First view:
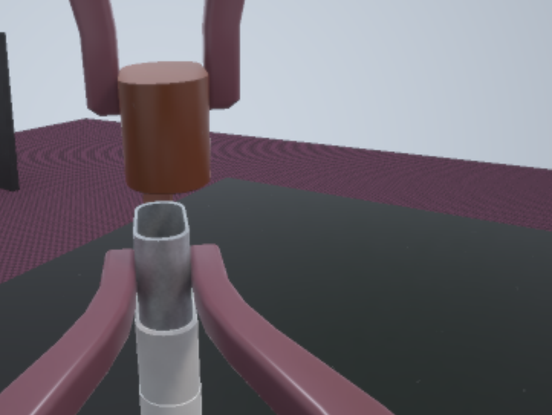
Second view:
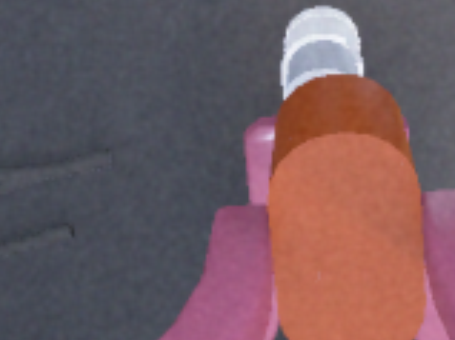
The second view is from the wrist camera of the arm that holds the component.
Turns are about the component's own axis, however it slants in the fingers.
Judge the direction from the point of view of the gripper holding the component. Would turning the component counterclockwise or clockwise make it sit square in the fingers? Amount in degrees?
0°
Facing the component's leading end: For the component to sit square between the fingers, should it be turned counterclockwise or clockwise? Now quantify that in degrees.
0°
